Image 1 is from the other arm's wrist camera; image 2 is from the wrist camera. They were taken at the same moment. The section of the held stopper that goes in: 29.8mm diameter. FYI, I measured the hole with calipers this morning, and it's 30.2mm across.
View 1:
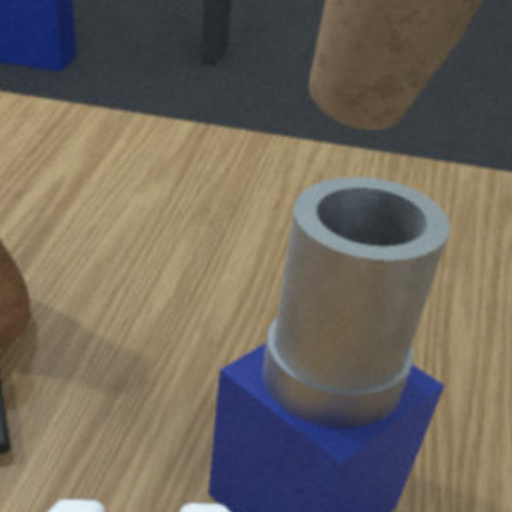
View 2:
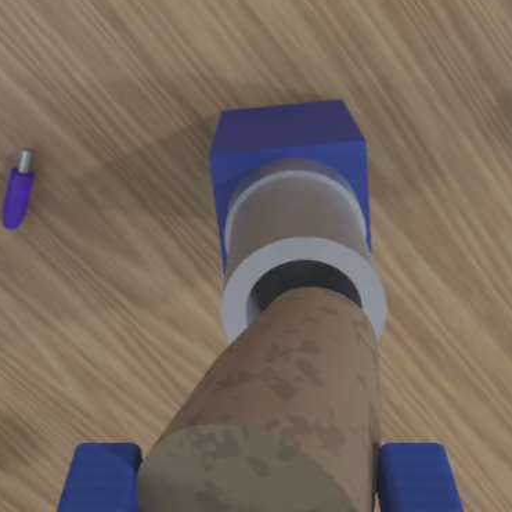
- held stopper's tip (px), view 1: (357,95)
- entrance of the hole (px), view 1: (371,215)
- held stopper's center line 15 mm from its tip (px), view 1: (383,35)
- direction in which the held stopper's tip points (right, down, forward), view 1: [-0.17, 0.49, 0.86]
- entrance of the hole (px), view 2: (303,312)
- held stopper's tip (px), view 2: (317,341)
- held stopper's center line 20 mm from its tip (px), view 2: (293,405)
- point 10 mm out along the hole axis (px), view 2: (306,334)
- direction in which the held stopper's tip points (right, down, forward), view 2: [0.29, -0.27, 0.92]
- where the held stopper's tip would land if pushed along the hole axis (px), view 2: (305,258)
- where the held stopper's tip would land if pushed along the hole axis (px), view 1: (329,231)
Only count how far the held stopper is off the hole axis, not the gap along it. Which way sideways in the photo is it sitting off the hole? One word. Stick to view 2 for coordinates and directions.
right
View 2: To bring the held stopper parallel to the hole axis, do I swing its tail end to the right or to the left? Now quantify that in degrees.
16 degrees right
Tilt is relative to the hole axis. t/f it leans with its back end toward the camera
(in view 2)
true
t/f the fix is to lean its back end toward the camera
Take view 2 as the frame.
false
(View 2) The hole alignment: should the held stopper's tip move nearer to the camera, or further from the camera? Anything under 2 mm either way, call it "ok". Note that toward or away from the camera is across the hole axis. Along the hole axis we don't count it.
further
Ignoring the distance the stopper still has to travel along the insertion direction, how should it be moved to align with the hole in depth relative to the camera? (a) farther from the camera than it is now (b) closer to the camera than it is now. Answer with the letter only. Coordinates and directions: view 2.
a
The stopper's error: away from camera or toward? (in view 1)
Toward the camera.
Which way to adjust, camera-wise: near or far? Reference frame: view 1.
Far.
